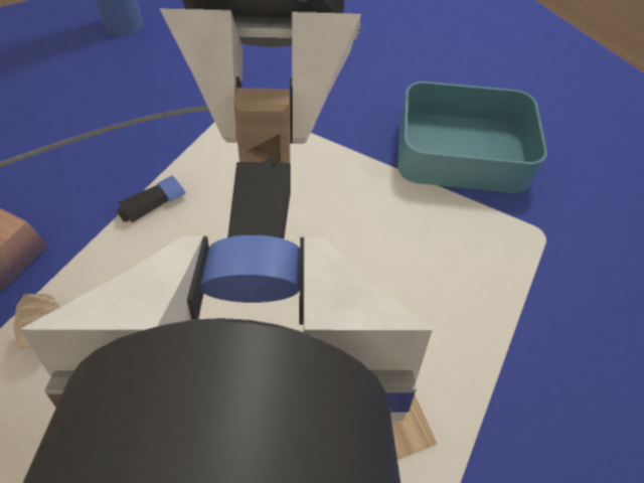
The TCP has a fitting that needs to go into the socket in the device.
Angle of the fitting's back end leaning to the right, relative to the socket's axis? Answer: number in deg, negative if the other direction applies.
-1
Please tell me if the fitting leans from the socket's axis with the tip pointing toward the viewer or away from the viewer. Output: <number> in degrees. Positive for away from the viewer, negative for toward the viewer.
-1
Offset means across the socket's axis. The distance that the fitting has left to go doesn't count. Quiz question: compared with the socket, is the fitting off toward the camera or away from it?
Away from it
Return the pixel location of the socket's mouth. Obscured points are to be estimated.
(269, 151)
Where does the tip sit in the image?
(265, 169)
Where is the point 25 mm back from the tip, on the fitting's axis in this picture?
(260, 205)
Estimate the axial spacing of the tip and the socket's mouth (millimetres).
13.4
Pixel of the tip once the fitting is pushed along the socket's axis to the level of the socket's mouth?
(267, 152)
